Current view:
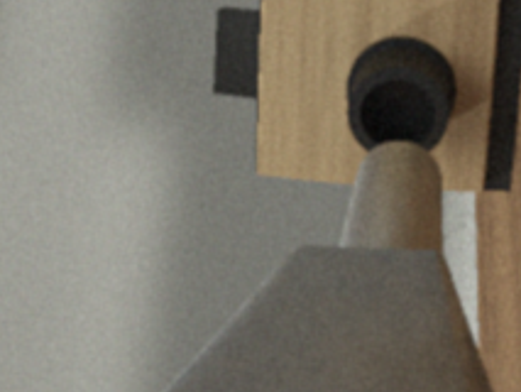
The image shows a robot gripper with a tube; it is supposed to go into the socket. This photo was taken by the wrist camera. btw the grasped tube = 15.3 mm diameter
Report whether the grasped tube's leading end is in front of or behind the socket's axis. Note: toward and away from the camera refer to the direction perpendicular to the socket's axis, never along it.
behind
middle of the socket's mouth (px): (397, 115)
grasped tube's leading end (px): (399, 180)
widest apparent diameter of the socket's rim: 76 px
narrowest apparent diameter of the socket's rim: 70 px
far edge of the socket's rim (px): (393, 149)
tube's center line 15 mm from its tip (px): (395, 216)
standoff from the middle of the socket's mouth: 29.5 mm
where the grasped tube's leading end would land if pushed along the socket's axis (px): (406, 125)
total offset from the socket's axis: 2.9 mm
